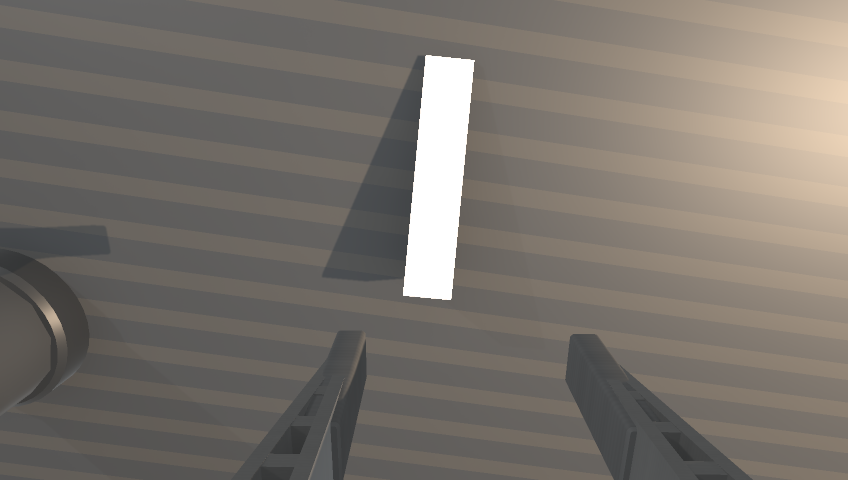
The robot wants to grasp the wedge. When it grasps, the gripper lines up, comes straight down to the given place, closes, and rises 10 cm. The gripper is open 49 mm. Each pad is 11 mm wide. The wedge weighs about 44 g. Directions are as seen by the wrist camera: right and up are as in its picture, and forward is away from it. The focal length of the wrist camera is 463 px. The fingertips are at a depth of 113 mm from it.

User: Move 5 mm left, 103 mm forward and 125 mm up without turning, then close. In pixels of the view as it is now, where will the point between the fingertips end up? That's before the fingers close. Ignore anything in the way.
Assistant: (434, 33)

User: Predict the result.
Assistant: The fingers miss it, and close on air.
